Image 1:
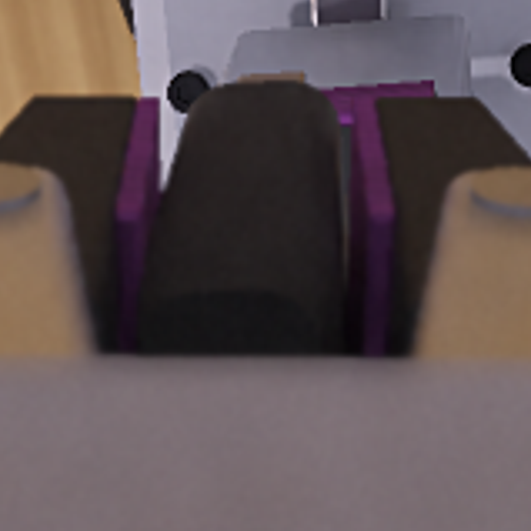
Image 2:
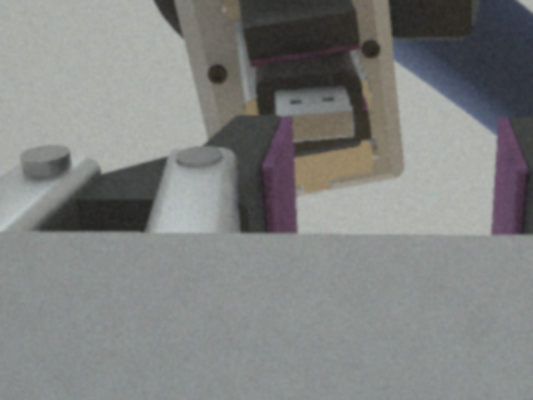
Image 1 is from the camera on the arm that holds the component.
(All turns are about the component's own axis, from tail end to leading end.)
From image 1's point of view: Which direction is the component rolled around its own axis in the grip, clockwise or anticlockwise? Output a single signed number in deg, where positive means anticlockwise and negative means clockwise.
+5

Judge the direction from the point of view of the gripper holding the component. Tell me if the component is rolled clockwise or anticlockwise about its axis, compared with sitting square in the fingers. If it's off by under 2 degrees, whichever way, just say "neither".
Anticlockwise

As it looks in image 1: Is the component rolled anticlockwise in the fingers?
Yes
